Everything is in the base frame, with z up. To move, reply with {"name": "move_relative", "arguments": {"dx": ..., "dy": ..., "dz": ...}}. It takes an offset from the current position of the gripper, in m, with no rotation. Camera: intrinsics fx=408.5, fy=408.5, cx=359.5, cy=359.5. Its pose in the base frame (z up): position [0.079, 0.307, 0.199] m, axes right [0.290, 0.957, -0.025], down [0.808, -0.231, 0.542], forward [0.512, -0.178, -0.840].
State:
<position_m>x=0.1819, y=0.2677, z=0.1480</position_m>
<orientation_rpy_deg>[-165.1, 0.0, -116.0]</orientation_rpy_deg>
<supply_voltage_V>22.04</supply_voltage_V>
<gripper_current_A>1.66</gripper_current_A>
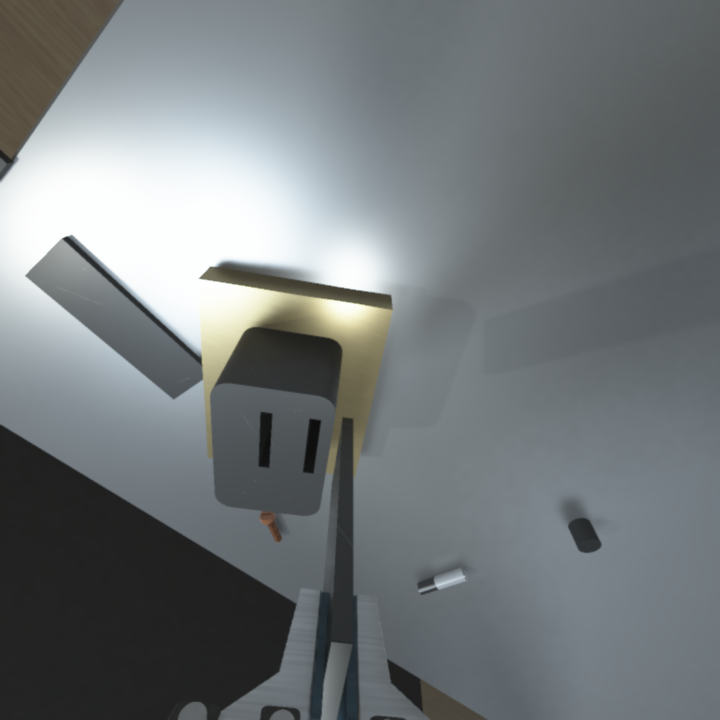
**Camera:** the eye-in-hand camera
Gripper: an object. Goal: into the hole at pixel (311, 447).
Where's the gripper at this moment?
x=0.1819, y=0.2677, z=0.1480
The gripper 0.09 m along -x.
{"name": "move_relative", "arguments": {"dx": -0.0900, "dy": 0.0000, "dz": 0.0000}}
